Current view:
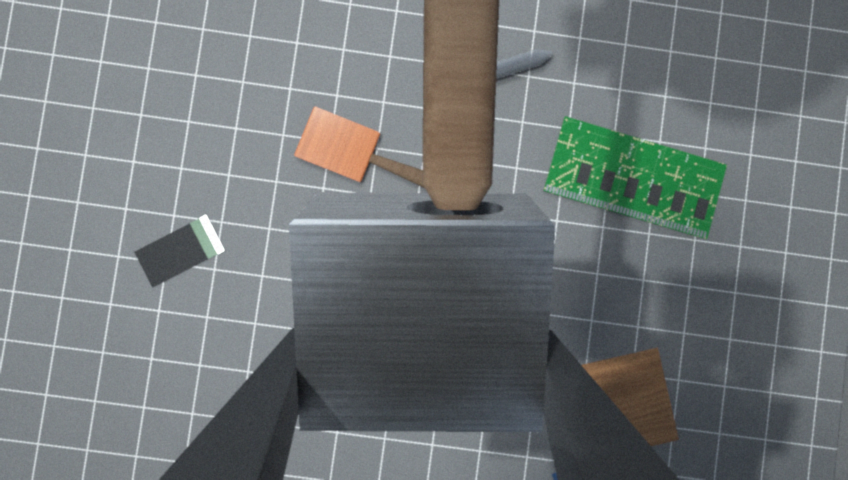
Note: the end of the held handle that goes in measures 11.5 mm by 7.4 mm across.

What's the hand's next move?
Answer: Shift the held handle 2 mm further from the camera. Then slide it straight in.
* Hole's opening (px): [455, 207]
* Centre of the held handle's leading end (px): [456, 207]
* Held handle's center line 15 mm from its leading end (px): [458, 115]
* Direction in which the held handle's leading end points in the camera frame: [-0.01, 0.97, 0.26]

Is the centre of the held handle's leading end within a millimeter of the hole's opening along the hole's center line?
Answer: Yes
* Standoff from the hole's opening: 0 mm
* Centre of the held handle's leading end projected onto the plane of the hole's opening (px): [456, 209]
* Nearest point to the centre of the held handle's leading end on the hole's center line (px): [455, 204]
